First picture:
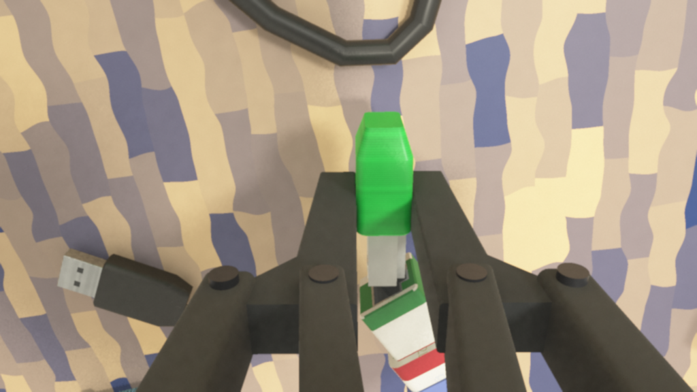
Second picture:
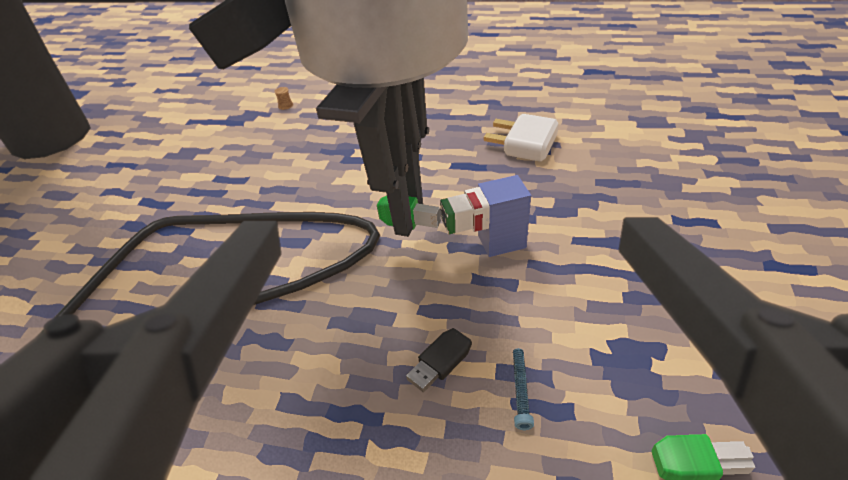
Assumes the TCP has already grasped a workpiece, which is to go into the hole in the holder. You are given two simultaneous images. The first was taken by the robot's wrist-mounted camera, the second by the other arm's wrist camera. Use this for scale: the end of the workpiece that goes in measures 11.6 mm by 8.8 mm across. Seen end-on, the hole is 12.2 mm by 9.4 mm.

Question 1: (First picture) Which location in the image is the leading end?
[381, 273]
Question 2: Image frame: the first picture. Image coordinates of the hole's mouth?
[385, 283]
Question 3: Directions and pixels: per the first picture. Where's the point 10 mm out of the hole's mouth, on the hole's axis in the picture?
[363, 254]
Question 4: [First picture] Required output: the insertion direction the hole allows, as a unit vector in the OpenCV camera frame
[0.57, 0.74, 0.35]
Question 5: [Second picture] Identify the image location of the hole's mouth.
[444, 217]
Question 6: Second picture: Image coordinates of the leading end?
[438, 217]
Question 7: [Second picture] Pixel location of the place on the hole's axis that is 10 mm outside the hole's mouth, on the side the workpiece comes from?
[428, 220]
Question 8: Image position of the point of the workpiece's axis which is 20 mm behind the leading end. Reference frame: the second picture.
[407, 212]
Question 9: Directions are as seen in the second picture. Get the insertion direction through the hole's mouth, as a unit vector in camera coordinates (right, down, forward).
[0.96, -0.23, 0.13]
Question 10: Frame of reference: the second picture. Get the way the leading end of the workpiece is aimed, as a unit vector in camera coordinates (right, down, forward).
[0.94, 0.16, -0.30]
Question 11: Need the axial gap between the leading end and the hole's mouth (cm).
0.3
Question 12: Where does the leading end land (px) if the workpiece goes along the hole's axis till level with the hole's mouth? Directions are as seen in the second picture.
[443, 216]
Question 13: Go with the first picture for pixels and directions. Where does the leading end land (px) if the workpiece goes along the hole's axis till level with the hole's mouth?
[388, 282]
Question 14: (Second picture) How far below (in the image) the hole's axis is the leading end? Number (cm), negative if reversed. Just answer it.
0.0
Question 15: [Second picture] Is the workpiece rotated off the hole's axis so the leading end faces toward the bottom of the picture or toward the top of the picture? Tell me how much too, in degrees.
21 degrees down
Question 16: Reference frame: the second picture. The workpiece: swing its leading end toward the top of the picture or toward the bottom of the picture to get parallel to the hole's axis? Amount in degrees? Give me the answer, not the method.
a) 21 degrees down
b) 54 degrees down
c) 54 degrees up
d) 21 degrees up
d
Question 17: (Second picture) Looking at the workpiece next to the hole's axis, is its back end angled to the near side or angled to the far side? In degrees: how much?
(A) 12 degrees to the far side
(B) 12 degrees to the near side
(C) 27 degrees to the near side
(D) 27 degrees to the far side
D
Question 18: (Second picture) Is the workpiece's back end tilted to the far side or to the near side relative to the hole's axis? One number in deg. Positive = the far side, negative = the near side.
+27
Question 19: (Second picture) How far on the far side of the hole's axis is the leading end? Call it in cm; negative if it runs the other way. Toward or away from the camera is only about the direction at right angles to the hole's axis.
0.0
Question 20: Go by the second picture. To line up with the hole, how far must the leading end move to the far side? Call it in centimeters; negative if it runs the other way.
0.0
